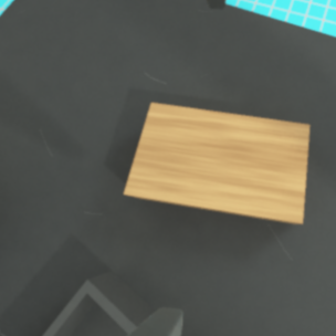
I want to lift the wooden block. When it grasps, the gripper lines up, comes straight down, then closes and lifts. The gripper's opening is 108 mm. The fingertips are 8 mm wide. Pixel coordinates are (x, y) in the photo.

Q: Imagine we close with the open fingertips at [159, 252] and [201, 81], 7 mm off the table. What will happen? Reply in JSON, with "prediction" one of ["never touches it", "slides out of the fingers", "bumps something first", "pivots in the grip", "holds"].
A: {"prediction": "holds"}
